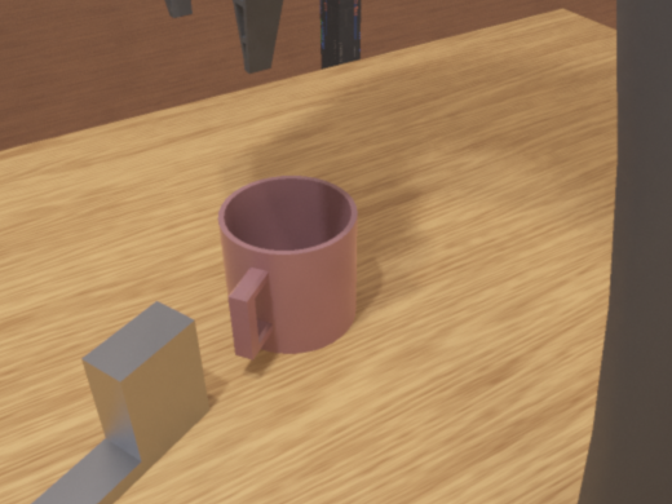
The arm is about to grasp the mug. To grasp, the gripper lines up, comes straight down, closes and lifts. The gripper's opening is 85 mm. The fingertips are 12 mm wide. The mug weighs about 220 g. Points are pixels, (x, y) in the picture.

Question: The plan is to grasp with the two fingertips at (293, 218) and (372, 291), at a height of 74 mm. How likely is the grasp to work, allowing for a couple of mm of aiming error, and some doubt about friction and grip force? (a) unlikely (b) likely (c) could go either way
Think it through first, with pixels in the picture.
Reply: Way in: clear.
The fingers overlap it by 7 mm from their tips.
Width at the pads: 4 mm
Once gripped, the pads press on it about 5° from head-on.
Weight: about 220 g
Center of mass: (287, 276), 38 mm horizontally from the middle of where it's gripped
The pads can hold that.
Answer: b
